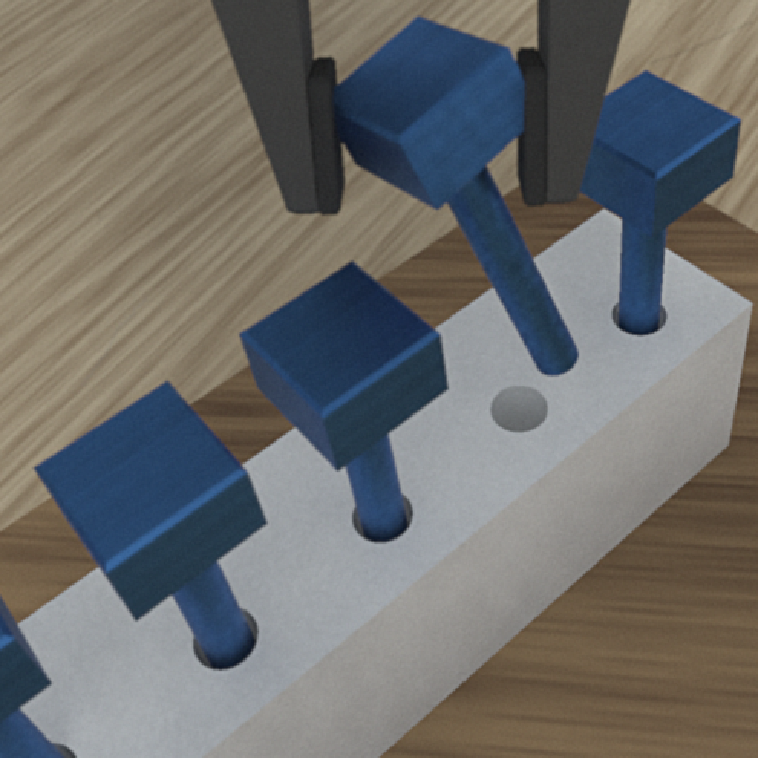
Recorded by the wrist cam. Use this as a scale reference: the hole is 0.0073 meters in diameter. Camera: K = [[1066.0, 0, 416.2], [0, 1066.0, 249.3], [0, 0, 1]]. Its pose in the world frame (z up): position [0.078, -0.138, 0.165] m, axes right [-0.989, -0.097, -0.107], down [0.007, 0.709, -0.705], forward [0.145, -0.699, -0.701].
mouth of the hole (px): (519, 408)
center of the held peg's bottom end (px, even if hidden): (558, 359)
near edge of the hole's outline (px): (519, 432)
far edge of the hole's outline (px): (518, 385)
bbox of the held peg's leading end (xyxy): [540, 344, 576, 375]
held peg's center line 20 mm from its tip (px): (502, 253)
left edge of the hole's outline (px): (490, 409)
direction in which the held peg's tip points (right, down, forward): [0.39, 0.66, 0.65]
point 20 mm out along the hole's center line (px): (512, 302)
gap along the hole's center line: 6.6 mm
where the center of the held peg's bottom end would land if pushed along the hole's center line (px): (558, 392)
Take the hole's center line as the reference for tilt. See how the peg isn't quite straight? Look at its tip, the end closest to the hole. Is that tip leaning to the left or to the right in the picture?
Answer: Right
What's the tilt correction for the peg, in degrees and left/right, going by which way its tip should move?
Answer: 17° left
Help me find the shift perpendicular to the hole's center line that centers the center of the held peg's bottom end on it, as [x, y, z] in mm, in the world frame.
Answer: [5.0, 2.6, 0.0]
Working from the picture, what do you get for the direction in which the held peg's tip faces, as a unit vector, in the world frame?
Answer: [-0.29, -0.02, -0.96]
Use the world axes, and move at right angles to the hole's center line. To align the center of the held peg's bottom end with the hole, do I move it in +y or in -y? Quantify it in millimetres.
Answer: 2.6 mm +y
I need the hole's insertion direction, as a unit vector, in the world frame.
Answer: [0.00, 0.00, -1.00]
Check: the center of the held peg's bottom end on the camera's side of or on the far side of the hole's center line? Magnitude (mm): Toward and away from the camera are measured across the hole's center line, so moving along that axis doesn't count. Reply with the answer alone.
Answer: 2.3 mm to the far side
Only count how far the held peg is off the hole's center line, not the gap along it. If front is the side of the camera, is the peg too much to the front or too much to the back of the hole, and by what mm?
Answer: Too much to the back, 2.3 mm.
